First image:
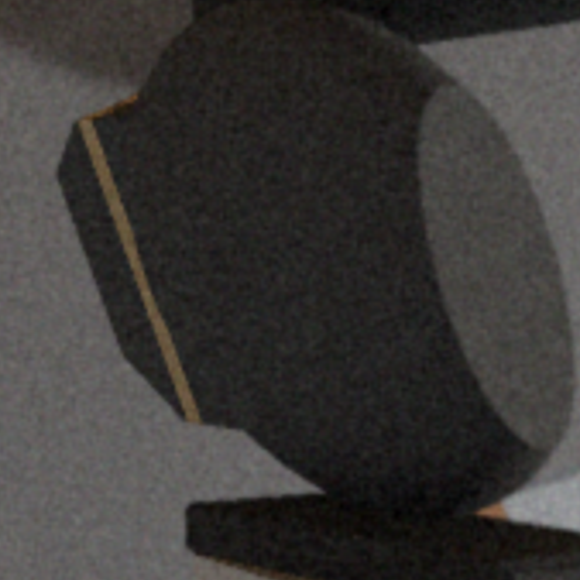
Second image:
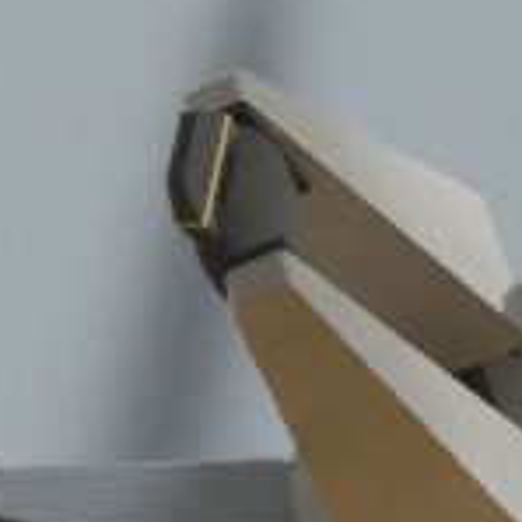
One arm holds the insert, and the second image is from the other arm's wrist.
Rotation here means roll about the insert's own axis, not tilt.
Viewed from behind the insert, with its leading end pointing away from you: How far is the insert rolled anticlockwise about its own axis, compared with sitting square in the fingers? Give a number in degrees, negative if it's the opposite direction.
24
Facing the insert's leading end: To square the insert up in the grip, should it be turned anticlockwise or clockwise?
anticlockwise
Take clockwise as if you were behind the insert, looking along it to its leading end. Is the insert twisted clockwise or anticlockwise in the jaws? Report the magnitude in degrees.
24° anticlockwise
